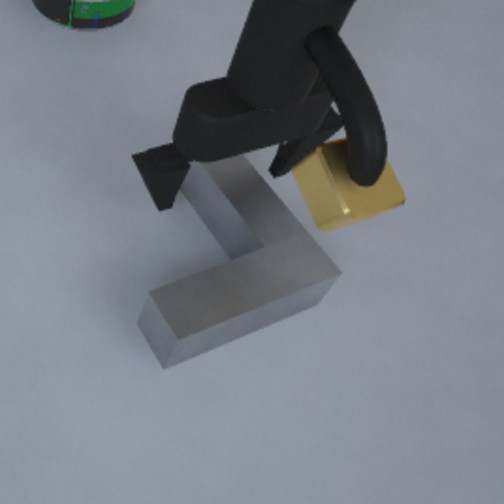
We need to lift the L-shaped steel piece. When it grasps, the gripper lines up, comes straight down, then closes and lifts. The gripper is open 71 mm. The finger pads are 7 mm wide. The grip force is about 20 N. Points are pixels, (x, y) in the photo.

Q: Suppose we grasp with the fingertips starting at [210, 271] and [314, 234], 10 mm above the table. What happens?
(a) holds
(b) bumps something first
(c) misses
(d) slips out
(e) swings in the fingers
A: a
